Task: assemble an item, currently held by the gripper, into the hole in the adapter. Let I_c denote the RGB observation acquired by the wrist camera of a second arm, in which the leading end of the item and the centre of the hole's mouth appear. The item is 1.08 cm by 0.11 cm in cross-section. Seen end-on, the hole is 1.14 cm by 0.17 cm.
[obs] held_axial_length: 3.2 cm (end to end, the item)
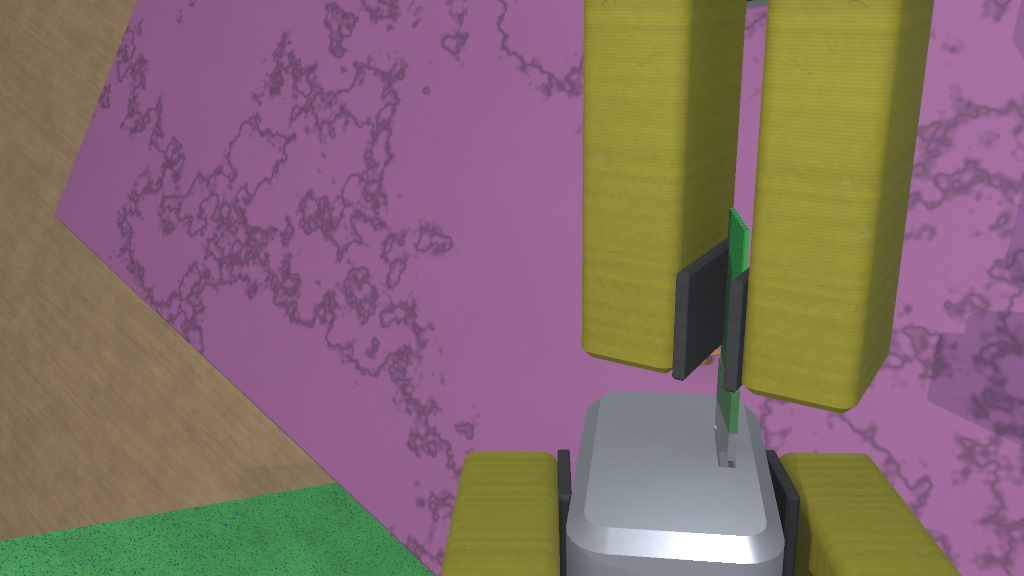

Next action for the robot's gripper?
Turn the item 6° clockwise, as seen from its back end. Then slide it straight in.
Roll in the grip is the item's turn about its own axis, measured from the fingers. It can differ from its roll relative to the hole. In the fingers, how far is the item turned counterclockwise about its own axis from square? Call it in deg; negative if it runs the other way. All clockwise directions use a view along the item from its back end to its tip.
29
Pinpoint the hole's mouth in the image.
(724,445)
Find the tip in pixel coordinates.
(724,440)
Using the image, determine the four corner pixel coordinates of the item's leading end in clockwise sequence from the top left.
(714,422), (722,422), (735,460), (727,460)
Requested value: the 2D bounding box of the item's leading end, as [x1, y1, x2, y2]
[714, 422, 735, 460]
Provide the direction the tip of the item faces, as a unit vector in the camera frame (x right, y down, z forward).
[0.02, 0.94, 0.33]
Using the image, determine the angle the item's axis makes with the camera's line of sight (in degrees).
62
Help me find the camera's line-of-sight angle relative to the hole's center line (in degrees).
62
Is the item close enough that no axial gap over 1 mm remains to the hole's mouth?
Yes
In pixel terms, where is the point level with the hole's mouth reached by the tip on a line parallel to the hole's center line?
(724,445)
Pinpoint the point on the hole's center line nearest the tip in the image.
(724,441)
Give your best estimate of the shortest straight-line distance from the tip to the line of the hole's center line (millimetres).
0.1
